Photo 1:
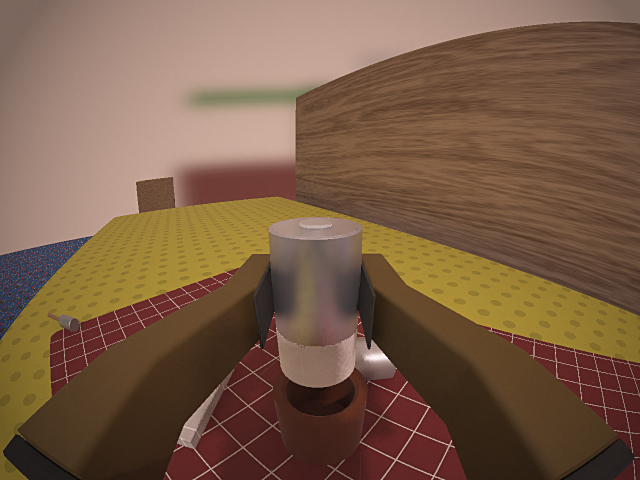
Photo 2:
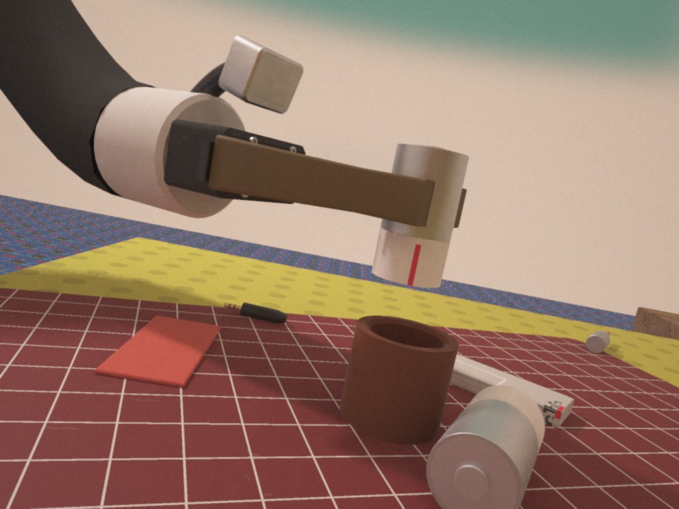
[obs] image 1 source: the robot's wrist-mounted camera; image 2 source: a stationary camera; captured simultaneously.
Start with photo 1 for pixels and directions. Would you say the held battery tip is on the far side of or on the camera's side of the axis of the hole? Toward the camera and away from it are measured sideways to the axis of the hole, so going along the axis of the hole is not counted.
camera's side
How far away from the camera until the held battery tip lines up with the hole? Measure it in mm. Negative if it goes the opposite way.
+6.8
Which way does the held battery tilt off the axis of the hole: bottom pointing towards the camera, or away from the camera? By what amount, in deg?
0°
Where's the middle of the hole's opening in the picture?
(320, 387)
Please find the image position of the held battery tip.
(317, 361)
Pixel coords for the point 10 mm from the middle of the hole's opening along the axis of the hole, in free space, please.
(319, 373)
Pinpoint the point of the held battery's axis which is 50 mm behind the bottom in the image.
(315, 255)
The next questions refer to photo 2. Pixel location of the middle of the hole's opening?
(407, 332)
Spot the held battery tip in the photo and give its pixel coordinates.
(405, 278)
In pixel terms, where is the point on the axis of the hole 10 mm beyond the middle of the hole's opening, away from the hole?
(411, 312)
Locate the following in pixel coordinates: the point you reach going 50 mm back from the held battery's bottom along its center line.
(427, 173)
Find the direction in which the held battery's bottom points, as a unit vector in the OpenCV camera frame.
[-0.19, 0.97, 0.15]
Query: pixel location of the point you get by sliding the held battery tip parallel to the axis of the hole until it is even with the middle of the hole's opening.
(395, 327)
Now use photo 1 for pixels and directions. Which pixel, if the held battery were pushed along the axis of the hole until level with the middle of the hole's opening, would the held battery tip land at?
(318, 396)
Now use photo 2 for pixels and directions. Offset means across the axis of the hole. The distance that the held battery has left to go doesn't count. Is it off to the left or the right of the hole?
left
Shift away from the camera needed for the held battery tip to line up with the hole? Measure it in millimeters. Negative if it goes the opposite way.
-3.2
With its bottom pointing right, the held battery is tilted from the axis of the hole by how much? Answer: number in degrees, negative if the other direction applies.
0
